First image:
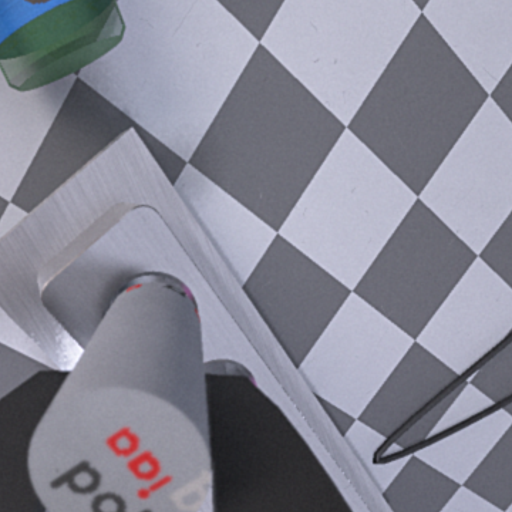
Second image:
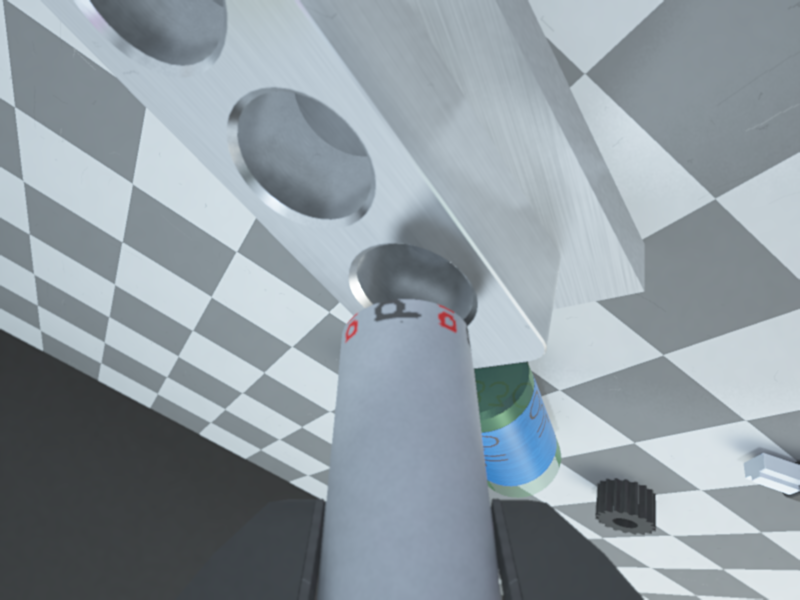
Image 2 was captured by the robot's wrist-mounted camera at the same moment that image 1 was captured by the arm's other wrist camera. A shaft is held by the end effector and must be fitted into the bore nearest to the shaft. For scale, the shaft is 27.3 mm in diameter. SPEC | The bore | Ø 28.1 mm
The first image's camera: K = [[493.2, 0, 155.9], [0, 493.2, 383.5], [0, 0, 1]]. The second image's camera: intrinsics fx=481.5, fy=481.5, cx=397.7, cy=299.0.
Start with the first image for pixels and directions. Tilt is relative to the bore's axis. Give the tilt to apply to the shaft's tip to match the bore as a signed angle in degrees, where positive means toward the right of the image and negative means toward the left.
-18°

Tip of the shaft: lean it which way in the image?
Left

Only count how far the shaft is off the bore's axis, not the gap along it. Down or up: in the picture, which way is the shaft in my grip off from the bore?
up

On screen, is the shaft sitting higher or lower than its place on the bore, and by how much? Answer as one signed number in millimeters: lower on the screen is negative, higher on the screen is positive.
+1.0 mm

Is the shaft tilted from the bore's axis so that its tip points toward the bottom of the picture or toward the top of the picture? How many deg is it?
Up, 1°

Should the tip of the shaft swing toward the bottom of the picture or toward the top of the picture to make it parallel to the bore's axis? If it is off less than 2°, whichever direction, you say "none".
none

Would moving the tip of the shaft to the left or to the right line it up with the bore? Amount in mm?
Right, 2.5 mm

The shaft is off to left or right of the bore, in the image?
Left
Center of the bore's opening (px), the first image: (151, 321)
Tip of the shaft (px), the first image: (153, 329)
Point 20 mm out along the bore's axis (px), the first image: (169, 339)
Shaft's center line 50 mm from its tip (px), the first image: (135, 404)
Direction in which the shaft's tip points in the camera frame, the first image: [0.06, -0.39, 0.92]
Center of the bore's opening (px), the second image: (411, 294)
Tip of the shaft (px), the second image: (405, 341)
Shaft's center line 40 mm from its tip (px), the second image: (408, 543)
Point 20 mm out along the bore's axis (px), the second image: (382, 365)
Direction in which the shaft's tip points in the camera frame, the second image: [0.00, -0.75, 0.66]
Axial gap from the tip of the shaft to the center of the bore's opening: 12.3 mm
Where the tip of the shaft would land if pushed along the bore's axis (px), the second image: (421, 299)
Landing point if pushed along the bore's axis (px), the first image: (143, 319)
